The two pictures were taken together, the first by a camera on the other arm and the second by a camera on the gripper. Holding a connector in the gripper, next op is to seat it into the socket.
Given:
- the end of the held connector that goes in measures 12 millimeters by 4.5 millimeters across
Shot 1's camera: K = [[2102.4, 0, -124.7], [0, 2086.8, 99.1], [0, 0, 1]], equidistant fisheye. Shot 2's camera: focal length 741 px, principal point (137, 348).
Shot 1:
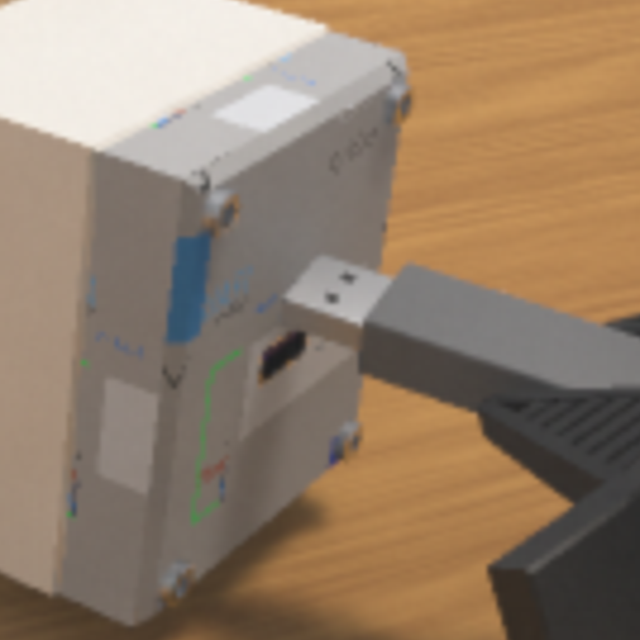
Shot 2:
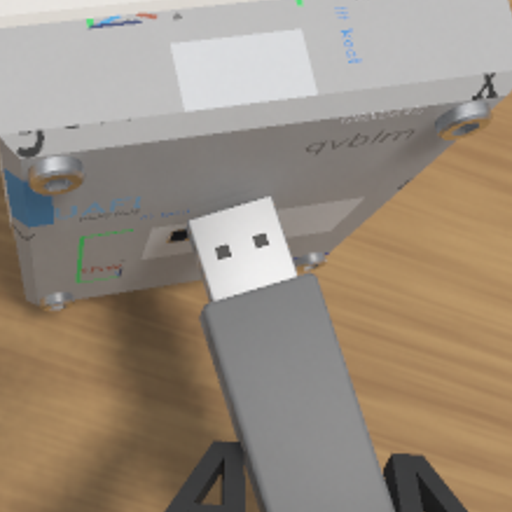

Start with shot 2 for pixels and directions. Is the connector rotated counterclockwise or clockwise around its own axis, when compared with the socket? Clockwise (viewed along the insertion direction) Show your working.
Across its tip, its midline runs from (186, 224) to (269, 199)
Matched to the socket, that would run from (186, 222) to (267, 201)
So it's rolled about 8° counterclockwise
So: counterclockwise
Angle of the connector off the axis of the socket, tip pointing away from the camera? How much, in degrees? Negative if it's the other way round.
-4
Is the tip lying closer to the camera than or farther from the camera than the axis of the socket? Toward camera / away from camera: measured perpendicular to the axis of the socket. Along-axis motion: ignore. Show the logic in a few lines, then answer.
Shot 2: tip at (227, 211), socket at (211, 230)
Shot 1: tip at (298, 288), socket at (284, 352)
Let g be the gap along the axis, d the offset away from shot 2's camera, and s the offset to the right in shot 2
s ≈ 2.9 mm
In shot 2 it looks -2.0 mm out along the axis: 0.95 g + 0.3 d = -2.0
In shot 1 it looks -8.6 mm across the axis (down is positive): 0.68 d - 0.73 s = -8.6
Solving: g = 0.9 mm, d = -9.5 mm
So: closer
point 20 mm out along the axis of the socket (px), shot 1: (414, 400)
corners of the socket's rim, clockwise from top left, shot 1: (262, 352), (309, 318), (304, 351), (258, 386)
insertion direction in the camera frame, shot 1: [-0.77, -0.26, 0.58]
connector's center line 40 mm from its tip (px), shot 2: (318, 493)
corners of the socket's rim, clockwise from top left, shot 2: (173, 230), (255, 218), (246, 230), (168, 242)
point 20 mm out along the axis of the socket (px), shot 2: (238, 358)
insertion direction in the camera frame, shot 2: [-0.19, -0.97, 0.17]
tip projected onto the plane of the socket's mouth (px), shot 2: (226, 205)
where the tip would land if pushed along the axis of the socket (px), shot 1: (293, 286)
